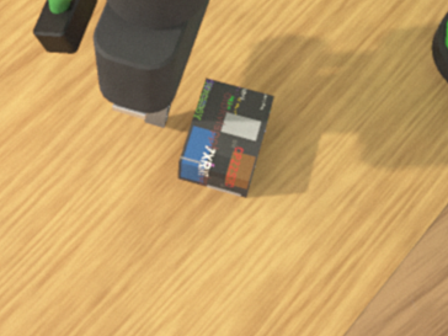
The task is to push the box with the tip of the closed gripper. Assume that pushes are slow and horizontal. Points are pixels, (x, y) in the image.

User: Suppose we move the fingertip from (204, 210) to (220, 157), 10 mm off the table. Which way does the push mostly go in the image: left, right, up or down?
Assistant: up

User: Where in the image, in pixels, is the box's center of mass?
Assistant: (226, 137)

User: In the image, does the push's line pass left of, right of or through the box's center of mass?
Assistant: Through it

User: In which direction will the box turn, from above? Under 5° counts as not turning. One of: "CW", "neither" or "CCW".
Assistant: neither
